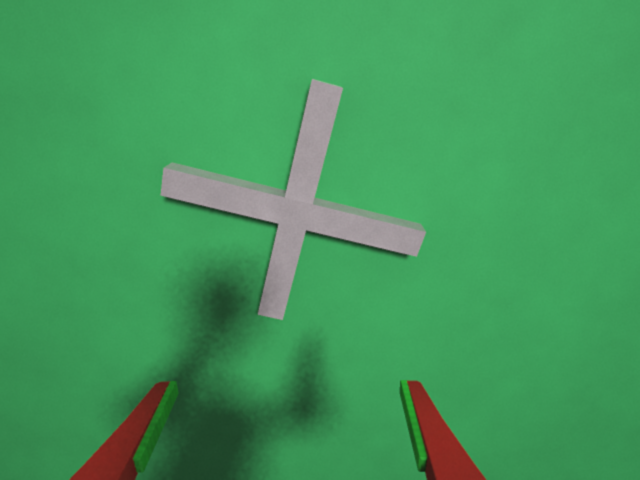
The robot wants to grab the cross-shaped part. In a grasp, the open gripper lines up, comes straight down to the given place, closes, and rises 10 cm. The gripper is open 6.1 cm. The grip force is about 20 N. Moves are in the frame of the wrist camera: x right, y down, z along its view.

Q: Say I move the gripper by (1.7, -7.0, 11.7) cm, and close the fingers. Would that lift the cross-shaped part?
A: No.
